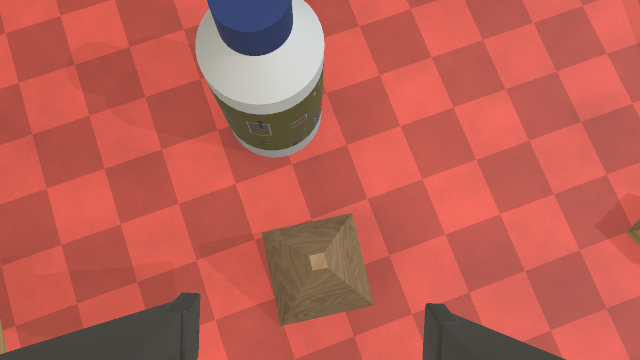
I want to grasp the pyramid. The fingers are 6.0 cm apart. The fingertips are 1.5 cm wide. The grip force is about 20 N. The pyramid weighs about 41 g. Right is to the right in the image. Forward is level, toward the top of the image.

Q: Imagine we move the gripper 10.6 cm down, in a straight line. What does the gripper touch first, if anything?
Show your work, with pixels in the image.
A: Path of the gripper's tip: (311, 330) to (312, 311)
Height above the table: 13.2 cm to 2.6 cm
Nothing is in the way.
Answer: Nothing

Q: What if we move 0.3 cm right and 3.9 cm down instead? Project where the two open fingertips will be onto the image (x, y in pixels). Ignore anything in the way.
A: (233, 317) and (408, 324)
